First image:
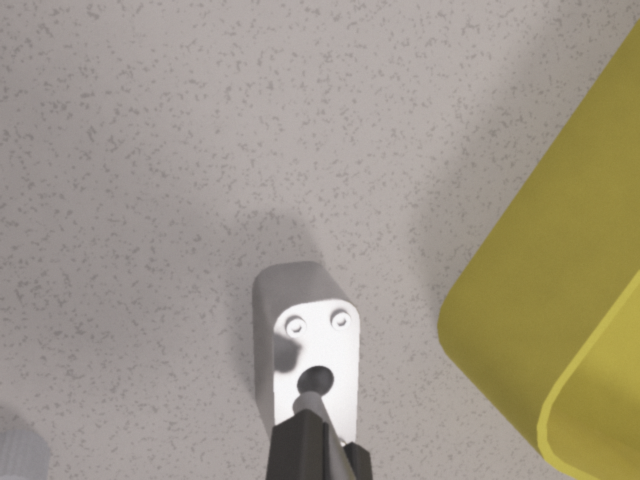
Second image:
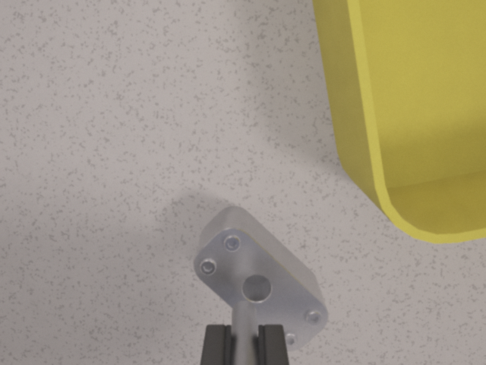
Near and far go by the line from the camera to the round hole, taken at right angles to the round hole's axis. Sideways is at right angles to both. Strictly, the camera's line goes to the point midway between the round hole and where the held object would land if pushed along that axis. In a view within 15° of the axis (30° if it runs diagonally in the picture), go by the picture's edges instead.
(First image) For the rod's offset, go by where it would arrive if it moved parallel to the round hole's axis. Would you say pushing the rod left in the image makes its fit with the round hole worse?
Yes

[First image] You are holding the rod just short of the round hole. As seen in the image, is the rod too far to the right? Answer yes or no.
No

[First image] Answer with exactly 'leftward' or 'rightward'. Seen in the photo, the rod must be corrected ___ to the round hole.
rightward

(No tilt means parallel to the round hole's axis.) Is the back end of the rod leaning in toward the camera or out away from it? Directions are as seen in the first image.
away

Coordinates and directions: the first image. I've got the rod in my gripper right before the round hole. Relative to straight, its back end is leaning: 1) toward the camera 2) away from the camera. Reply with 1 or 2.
2

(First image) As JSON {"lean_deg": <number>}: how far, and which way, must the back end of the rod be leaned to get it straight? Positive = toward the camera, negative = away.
{"lean_deg": 2}

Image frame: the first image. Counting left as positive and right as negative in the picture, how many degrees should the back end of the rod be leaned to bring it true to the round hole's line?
-3°

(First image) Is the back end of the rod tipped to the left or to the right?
left

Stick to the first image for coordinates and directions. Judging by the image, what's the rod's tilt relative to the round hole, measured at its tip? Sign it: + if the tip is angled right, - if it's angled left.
3°

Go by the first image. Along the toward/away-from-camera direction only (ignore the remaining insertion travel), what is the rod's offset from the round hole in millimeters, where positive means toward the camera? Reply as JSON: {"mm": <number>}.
{"mm": 3}

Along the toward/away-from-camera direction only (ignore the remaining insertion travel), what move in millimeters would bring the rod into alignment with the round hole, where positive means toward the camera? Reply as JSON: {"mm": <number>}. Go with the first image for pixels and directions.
{"mm": -3}
